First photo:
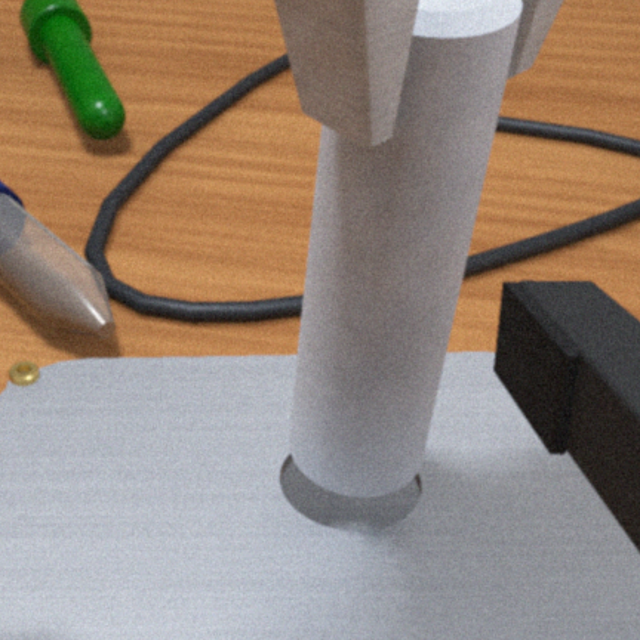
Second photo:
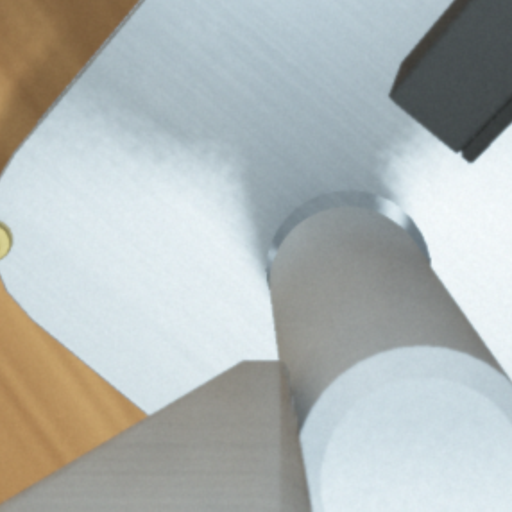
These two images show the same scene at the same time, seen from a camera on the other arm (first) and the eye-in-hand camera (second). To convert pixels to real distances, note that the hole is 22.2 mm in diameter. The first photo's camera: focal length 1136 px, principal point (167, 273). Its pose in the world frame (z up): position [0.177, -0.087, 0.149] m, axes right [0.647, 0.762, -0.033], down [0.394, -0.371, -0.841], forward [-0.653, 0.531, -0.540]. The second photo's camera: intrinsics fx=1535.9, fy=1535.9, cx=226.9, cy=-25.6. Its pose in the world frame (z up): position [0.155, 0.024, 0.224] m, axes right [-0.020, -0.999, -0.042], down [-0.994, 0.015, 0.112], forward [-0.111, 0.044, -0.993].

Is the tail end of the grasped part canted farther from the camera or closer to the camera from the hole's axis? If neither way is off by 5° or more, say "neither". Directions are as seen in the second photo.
Closer

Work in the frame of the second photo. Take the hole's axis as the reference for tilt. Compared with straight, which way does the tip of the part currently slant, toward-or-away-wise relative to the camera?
Away from the camera

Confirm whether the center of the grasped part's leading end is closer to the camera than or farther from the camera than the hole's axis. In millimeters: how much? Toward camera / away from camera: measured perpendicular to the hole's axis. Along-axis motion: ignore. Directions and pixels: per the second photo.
0.1 mm closer
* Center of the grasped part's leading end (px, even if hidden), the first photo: (353, 453)
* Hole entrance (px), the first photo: (350, 480)
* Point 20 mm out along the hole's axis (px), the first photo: (357, 380)
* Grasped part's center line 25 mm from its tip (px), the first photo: (373, 334)
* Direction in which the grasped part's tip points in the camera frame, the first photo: [-0.01, 0.78, 0.63]
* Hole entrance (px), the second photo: (348, 271)
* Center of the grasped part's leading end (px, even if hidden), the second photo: (347, 282)
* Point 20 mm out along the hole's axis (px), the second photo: (355, 321)
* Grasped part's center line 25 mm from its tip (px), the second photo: (364, 326)
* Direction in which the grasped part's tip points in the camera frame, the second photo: [0.00, 0.00, 1.00]
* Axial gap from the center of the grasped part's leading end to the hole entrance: 5.3 mm
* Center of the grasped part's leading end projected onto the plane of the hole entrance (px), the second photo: (346, 270)
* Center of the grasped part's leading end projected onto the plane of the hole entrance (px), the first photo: (352, 479)
